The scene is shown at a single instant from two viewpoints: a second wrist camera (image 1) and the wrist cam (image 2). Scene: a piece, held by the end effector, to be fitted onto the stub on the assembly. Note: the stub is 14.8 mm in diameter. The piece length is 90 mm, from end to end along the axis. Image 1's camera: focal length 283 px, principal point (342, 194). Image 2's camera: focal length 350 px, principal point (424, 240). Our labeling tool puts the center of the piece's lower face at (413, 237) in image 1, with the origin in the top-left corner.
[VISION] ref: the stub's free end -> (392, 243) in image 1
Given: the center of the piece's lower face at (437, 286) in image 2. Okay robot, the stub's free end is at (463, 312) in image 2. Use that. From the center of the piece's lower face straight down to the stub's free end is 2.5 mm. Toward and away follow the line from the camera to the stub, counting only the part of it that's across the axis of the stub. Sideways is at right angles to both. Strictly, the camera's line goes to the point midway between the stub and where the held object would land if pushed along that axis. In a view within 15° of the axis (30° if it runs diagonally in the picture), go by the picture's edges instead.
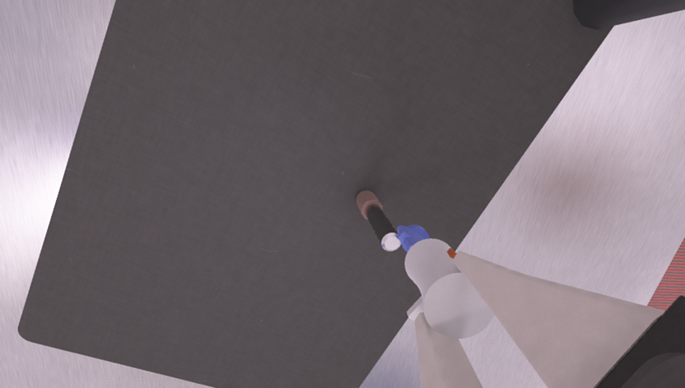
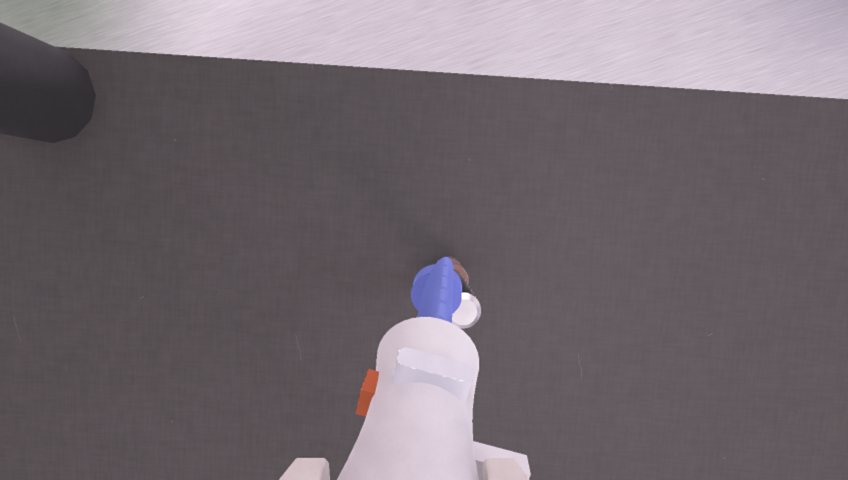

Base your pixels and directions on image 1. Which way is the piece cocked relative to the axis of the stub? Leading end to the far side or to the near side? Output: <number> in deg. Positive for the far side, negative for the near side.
14.5
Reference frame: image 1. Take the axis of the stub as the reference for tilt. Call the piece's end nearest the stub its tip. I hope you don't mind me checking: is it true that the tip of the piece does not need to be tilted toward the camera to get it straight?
No
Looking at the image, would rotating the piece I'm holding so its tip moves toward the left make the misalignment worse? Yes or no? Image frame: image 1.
No
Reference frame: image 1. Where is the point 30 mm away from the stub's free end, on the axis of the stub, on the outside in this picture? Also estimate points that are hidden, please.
(406, 267)
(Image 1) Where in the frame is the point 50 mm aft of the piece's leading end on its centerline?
(432, 265)
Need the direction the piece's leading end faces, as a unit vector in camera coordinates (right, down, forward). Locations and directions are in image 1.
[0.05, -0.14, 0.99]
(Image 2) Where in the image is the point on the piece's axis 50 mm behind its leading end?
(426, 371)
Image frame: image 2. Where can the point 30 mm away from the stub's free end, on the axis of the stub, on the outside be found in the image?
(473, 338)
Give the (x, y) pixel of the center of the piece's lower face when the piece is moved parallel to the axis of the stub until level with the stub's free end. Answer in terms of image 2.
(437, 285)
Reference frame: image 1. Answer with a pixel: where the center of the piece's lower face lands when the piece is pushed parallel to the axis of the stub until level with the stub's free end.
(412, 236)
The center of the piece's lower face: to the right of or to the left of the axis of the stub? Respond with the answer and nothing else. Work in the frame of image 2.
Left
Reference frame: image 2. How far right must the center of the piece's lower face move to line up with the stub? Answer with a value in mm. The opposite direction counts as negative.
10.5
